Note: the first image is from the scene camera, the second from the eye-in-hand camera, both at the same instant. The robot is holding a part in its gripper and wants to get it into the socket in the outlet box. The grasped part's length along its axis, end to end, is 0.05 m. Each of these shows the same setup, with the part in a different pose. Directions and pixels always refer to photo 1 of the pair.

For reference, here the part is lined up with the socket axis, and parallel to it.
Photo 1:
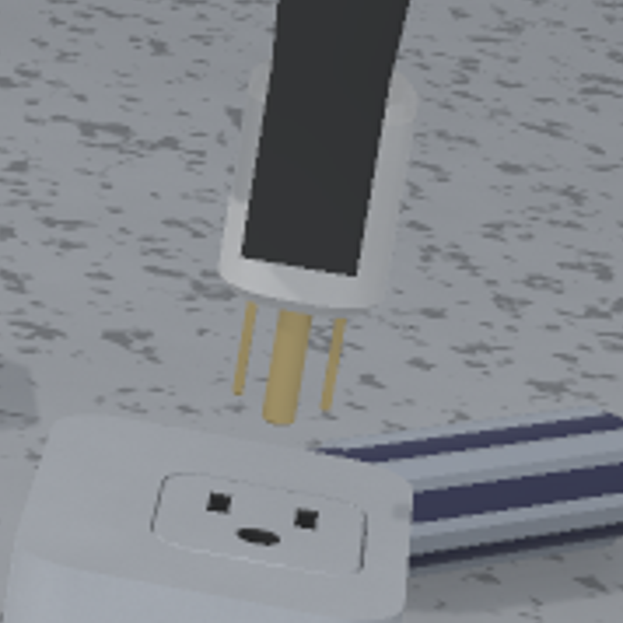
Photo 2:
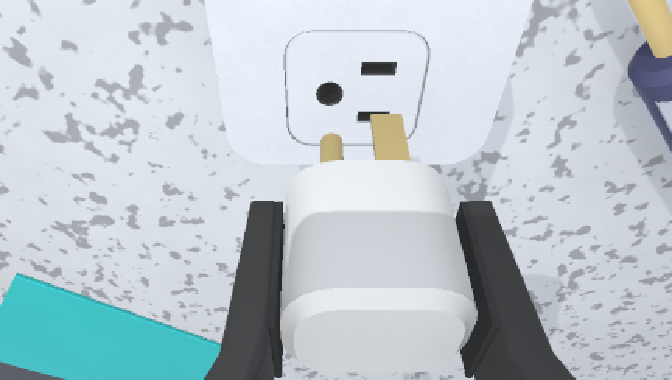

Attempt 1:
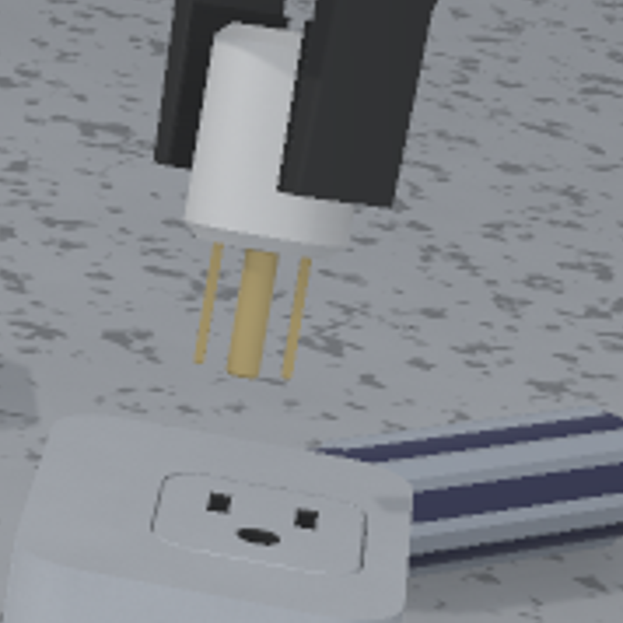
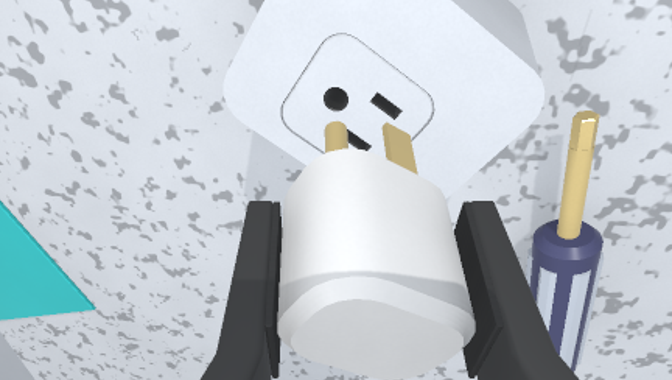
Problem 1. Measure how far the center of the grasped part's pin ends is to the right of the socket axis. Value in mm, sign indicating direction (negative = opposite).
-6

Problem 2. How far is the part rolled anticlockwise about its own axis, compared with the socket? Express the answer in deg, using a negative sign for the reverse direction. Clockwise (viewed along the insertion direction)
1

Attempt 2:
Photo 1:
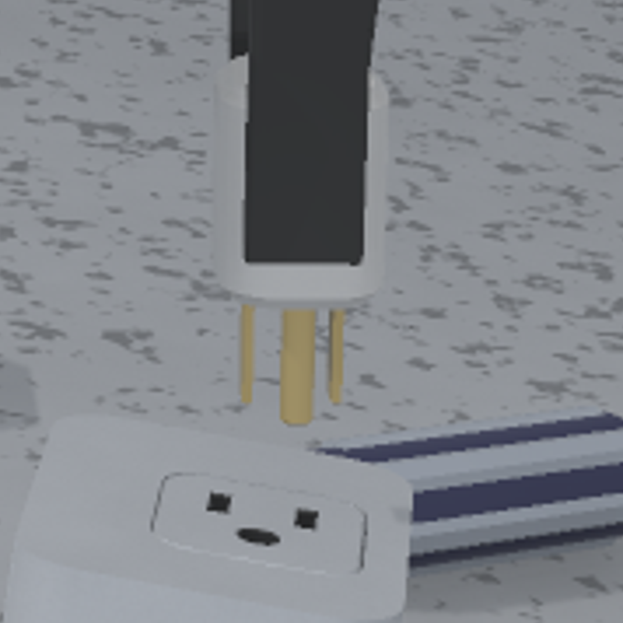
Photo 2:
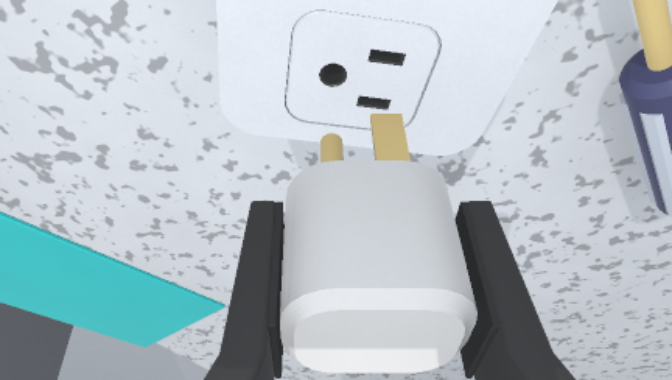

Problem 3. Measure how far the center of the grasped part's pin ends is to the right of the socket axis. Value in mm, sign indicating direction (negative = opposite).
2

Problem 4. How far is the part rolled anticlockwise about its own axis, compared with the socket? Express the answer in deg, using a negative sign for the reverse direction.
8

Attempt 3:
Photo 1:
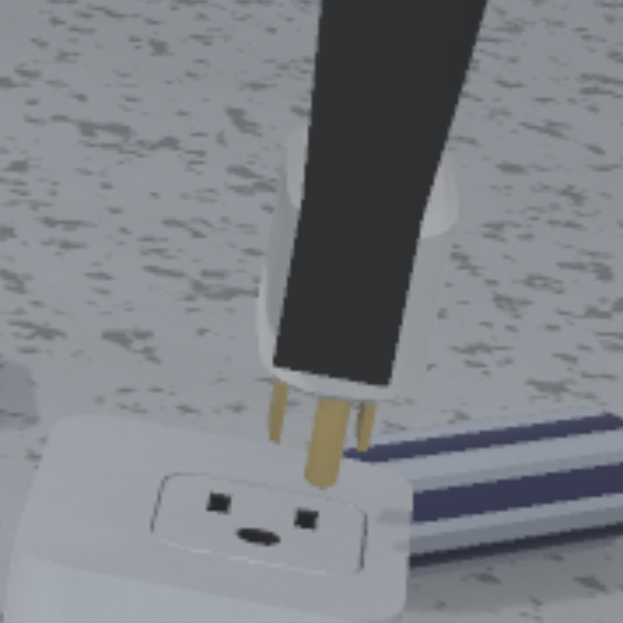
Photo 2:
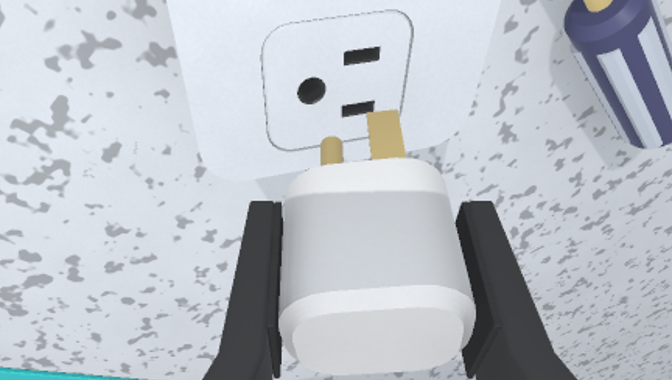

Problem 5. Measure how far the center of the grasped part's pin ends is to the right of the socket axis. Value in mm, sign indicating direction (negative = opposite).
7

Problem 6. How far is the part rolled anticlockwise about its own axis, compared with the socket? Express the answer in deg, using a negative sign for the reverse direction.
7

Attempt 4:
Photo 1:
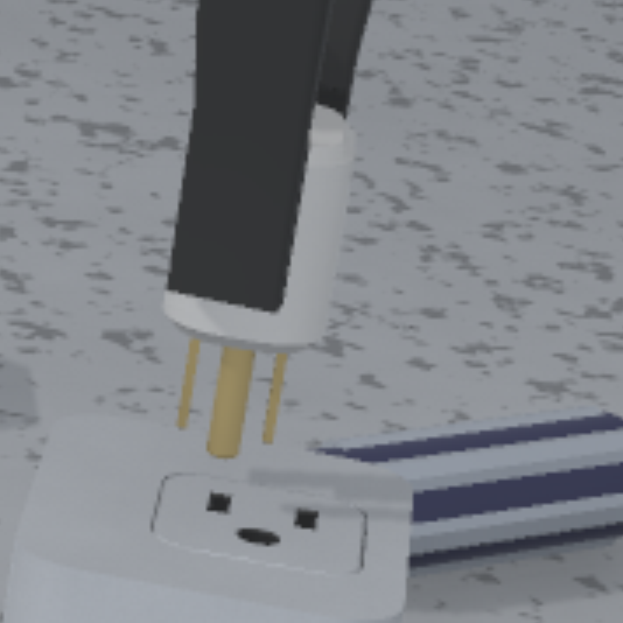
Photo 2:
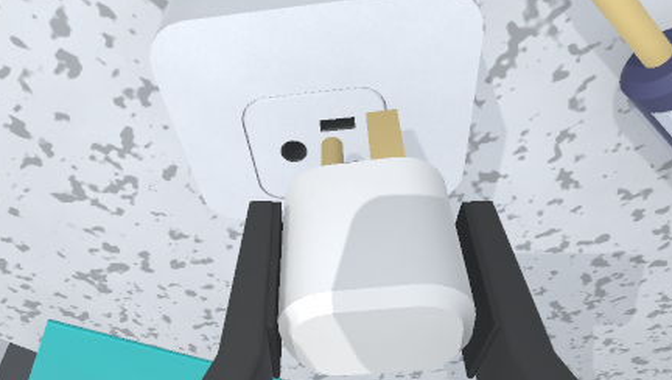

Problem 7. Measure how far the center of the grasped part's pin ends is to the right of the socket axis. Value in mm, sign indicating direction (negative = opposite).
-7

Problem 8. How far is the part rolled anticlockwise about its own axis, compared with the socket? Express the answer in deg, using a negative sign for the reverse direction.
2
